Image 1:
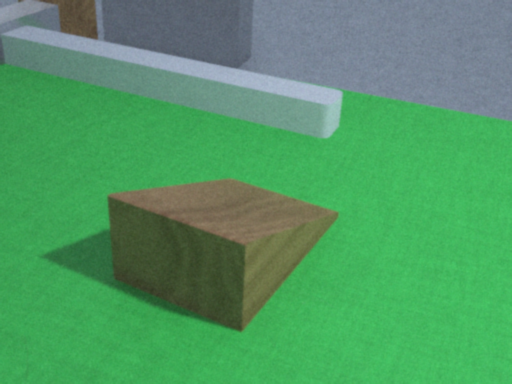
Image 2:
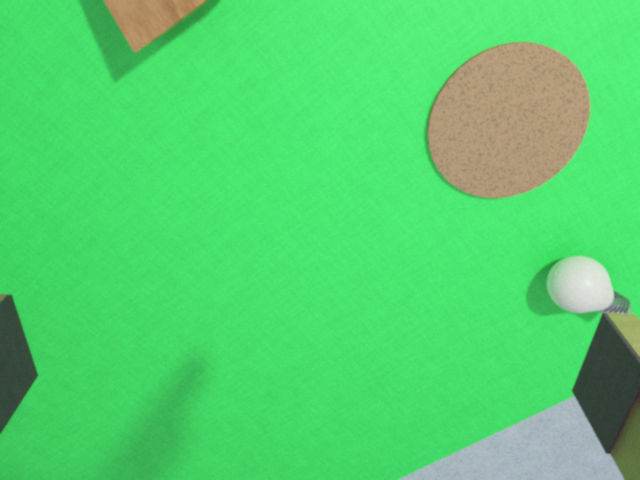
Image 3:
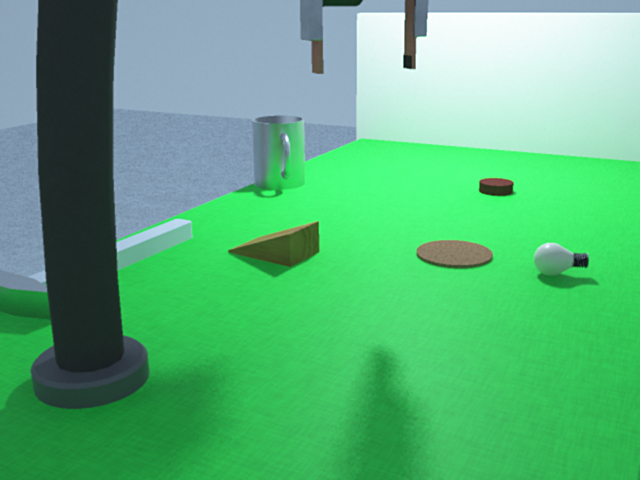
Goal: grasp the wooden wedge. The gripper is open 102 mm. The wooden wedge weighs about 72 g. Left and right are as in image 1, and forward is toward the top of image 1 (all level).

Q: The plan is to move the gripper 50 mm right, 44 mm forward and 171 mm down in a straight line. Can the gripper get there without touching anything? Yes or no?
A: Yes
